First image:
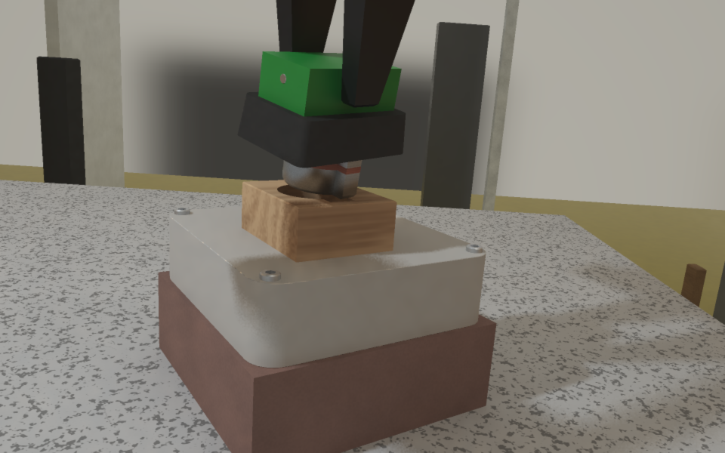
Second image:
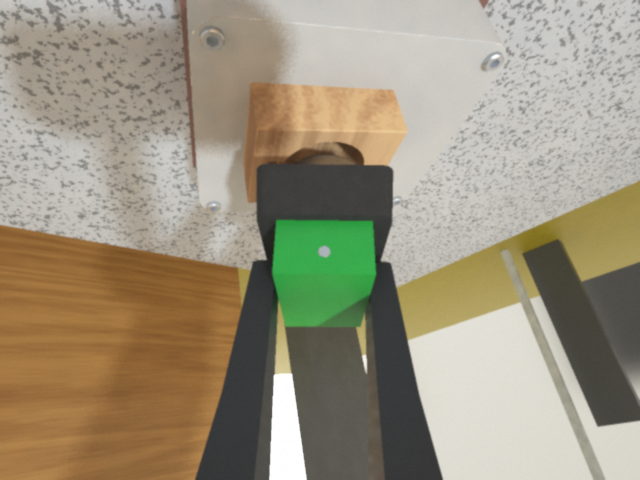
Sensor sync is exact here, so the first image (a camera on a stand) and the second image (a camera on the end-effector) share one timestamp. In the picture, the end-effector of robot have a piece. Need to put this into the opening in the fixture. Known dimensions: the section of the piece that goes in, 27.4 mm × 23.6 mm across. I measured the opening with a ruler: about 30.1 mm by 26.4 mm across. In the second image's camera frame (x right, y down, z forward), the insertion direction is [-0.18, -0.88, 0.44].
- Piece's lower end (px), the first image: (317, 181)
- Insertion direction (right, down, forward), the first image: [-0.07, 0.97, 0.24]
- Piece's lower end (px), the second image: (324, 178)
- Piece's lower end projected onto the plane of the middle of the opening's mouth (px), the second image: (322, 170)
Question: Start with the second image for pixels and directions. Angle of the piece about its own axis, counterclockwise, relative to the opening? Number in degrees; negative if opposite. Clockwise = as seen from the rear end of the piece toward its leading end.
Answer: 13
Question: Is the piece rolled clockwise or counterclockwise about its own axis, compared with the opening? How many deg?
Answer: Counterclockwise, 13°
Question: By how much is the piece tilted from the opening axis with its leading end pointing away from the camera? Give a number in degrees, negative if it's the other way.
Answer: 4
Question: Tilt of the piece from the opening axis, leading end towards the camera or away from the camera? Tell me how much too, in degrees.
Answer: Away, 4°
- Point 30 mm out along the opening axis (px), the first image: (321, 99)
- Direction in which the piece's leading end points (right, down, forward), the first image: [-0.16, 0.90, 0.40]
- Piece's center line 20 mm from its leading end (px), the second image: (324, 236)
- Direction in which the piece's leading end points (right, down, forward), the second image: [0.01, -0.87, 0.49]
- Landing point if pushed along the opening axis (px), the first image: (316, 190)
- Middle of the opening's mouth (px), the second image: (322, 170)
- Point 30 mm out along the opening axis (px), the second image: (341, 259)
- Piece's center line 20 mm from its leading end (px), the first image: (325, 123)
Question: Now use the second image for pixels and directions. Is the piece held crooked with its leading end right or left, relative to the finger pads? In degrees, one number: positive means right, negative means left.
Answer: 0
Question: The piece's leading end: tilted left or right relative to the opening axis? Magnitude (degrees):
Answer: Right, 10°
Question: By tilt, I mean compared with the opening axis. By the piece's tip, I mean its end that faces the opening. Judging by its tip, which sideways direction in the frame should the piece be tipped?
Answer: Left
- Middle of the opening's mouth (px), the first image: (316, 190)
